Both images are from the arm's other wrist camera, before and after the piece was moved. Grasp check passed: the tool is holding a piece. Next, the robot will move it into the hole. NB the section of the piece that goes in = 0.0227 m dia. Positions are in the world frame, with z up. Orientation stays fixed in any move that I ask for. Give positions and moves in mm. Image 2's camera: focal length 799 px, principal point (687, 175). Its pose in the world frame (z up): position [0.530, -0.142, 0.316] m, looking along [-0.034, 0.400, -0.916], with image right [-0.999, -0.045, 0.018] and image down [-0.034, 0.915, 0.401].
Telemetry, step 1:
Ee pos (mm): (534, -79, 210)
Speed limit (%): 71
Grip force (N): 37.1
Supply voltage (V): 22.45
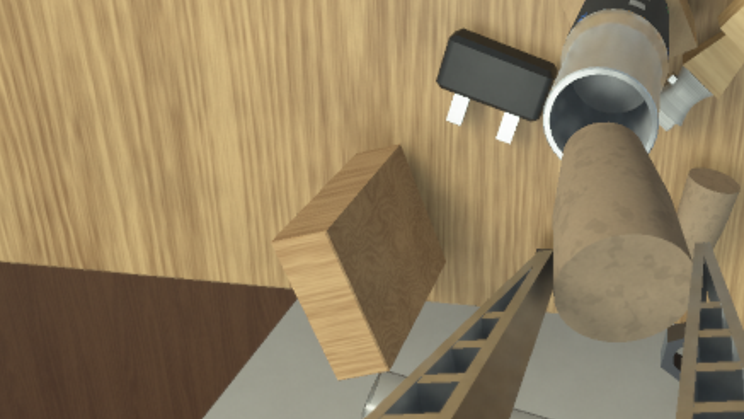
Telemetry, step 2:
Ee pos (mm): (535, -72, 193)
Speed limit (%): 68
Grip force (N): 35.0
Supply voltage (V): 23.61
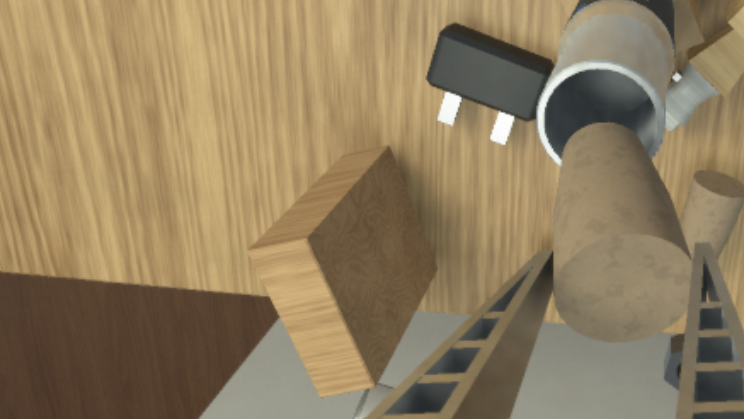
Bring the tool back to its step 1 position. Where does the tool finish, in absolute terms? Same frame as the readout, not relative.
(534, -79, 210)
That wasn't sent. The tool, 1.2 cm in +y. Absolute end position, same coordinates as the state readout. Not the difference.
(535, -60, 193)
